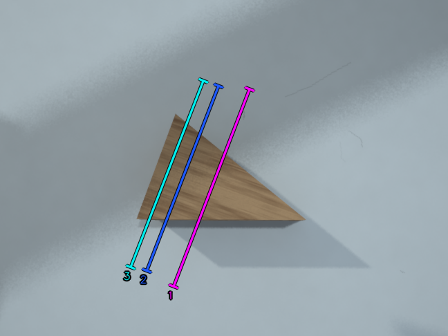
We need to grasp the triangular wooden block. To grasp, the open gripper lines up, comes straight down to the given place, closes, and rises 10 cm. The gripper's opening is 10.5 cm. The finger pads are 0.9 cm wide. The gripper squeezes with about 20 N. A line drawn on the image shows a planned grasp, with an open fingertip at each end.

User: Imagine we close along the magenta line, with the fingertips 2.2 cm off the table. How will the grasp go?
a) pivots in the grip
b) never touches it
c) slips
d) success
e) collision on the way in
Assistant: d
